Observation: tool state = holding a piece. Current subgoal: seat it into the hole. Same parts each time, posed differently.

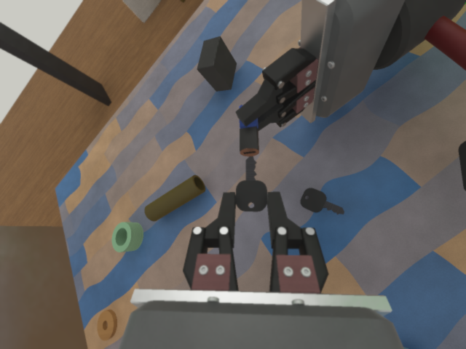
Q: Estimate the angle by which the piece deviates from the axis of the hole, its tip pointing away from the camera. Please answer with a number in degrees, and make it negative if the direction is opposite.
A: -5
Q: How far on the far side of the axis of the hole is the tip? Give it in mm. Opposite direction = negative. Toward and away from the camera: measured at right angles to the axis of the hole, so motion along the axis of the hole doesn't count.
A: +1
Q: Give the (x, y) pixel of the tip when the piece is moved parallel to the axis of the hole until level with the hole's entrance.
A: x=251, y=153

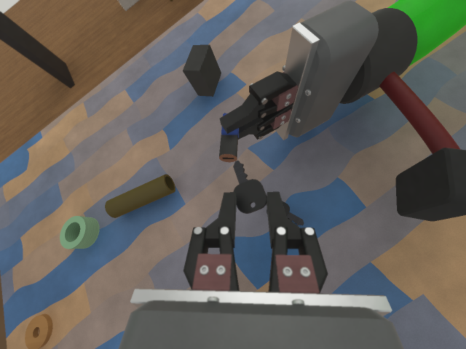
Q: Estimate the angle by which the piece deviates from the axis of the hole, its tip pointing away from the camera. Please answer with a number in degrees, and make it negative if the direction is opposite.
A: +2
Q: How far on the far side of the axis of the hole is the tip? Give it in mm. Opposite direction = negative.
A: -3
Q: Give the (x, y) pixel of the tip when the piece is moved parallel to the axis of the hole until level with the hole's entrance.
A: x=237, y=157
